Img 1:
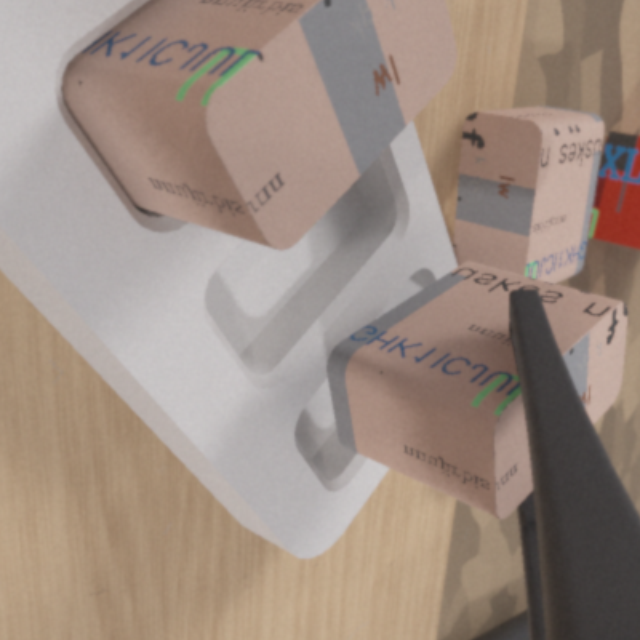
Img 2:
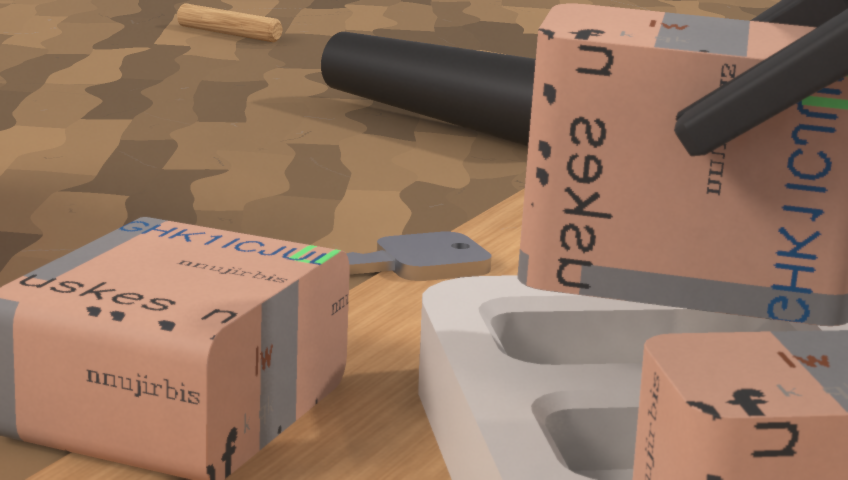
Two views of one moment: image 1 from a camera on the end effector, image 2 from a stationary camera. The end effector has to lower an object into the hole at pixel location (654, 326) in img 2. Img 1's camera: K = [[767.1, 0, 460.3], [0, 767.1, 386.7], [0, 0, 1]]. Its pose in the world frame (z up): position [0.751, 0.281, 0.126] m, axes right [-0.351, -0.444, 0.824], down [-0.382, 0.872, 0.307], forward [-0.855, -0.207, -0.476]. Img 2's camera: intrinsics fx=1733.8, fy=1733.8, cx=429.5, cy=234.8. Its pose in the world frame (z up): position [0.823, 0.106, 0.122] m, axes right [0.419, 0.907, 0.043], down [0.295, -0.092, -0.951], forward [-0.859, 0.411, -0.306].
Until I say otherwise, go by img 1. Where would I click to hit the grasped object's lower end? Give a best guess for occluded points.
[411, 350]
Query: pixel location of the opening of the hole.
[381, 379]
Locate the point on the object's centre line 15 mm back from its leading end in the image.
[470, 370]
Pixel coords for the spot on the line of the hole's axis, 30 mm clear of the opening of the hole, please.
[489, 421]
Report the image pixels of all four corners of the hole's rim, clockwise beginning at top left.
[425, 267], [450, 339], [337, 491], [294, 429]
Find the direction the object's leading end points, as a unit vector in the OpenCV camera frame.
[-0.81, -0.30, 0.51]
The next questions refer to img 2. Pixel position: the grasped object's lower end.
[684, 279]
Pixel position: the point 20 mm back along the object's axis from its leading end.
[700, 150]
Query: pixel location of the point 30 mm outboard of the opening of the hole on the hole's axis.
[670, 144]
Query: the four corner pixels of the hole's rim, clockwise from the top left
[485, 300], [775, 296], [833, 353], [517, 360]
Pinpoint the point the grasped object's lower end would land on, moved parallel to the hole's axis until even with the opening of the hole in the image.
[676, 363]
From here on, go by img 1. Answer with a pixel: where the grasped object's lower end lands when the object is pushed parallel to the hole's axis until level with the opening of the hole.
[362, 332]
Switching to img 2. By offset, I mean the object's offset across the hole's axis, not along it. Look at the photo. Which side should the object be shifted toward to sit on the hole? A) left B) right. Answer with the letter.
A
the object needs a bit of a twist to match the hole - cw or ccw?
ccw
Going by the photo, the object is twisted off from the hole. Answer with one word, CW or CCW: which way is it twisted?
CW
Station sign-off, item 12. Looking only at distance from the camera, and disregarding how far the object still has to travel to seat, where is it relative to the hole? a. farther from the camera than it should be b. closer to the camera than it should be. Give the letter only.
b
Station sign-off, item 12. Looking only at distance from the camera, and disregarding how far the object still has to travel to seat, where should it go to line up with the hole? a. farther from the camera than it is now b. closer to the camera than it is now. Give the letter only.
a
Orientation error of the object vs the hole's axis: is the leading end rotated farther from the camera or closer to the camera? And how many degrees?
1.5° farther
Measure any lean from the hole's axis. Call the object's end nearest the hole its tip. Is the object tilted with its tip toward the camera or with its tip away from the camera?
It's tilted 1.5° with its tip away from the camera.
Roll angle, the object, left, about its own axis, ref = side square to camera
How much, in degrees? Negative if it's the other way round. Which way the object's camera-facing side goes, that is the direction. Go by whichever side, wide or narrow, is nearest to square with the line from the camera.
+0.7
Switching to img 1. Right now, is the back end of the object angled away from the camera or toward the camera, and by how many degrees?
Toward the camera, 2.1 degrees
